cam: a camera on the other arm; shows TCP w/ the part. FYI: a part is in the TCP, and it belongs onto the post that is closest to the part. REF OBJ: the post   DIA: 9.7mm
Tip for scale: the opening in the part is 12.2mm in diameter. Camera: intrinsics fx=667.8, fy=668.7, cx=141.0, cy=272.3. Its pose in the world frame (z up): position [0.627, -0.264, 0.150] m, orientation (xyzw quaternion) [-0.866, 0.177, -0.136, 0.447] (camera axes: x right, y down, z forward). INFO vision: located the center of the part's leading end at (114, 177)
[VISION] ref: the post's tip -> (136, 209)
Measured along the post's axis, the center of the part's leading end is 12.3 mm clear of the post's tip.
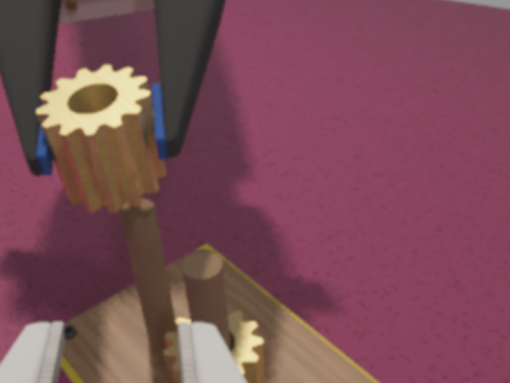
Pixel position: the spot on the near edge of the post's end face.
(139, 220)

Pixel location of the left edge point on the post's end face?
(119, 213)

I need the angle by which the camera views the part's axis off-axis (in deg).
51 degrees

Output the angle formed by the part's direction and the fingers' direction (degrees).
88 degrees

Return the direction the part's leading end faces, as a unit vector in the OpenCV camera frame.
[0.18, 0.65, 0.74]

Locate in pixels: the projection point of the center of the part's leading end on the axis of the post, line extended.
(129, 171)

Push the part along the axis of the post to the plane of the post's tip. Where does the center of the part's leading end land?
(123, 215)

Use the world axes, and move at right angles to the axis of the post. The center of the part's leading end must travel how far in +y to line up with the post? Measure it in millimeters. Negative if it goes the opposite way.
-0.1

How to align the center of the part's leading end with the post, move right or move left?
right

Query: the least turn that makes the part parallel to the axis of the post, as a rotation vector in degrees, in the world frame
[-4, 4, -1]

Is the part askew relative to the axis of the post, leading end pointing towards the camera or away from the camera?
away

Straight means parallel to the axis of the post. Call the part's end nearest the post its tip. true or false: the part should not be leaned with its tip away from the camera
true

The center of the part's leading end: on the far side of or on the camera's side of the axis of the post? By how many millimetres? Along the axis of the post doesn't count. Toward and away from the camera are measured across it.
camera's side, 1.1 mm

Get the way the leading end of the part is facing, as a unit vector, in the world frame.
[0.34, 0.11, -0.94]
